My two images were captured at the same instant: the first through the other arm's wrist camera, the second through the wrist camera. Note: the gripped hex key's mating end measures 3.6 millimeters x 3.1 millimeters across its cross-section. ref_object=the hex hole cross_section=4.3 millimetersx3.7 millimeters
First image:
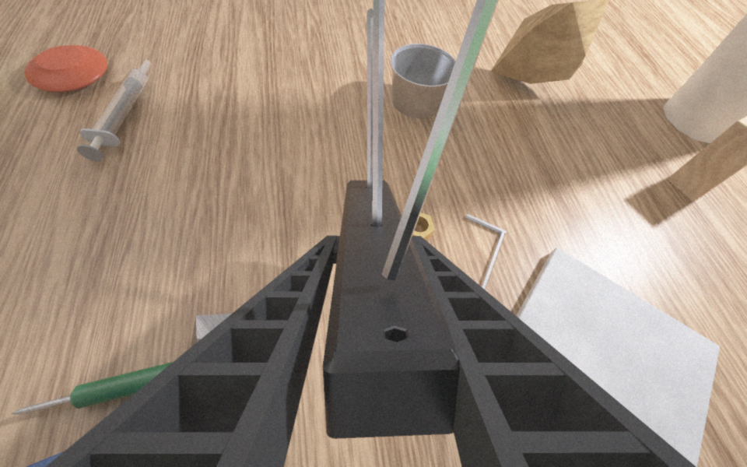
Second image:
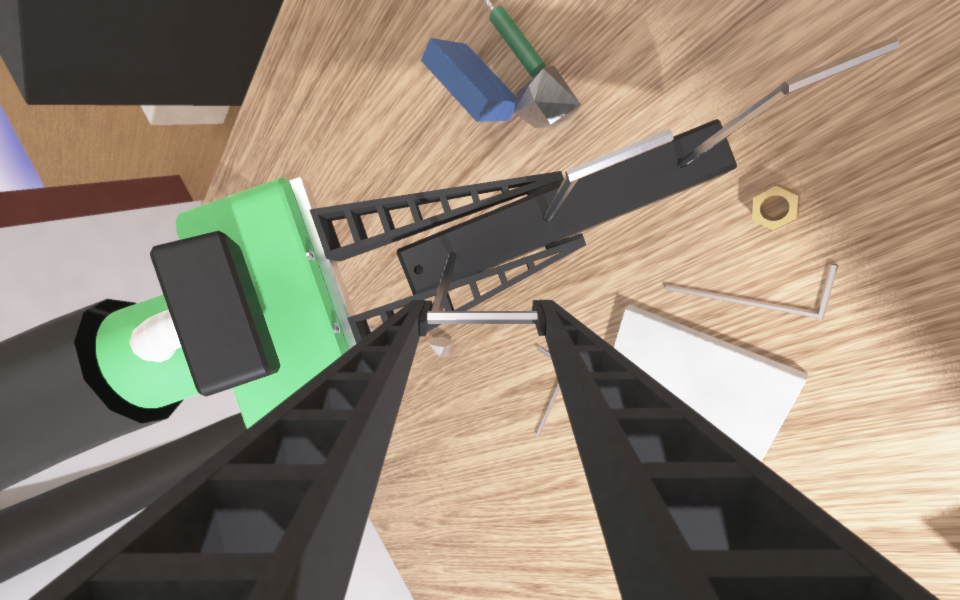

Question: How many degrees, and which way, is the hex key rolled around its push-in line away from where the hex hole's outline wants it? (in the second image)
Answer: 21.9° clockwise.

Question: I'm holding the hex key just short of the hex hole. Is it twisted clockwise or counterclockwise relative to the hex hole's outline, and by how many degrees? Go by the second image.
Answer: Clockwise, 21.9 degrees.

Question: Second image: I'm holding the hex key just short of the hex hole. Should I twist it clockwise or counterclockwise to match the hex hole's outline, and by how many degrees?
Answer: Counterclockwise, 21.9 degrees.

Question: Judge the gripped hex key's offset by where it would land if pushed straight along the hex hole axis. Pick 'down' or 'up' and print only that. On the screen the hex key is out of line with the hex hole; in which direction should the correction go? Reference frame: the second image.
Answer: down

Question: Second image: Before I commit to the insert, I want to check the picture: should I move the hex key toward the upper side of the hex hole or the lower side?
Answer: Move it toward the lower side in the picture.

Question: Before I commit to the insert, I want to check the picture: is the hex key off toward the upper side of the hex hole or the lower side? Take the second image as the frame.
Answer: It's off toward the upper side in the picture.

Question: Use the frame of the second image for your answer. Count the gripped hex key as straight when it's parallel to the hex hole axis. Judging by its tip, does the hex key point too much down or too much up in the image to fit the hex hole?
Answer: up

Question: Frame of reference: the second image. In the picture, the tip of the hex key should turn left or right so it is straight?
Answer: right

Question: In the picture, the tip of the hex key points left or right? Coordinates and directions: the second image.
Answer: left

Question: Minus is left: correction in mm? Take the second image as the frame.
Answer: -15.7 mm
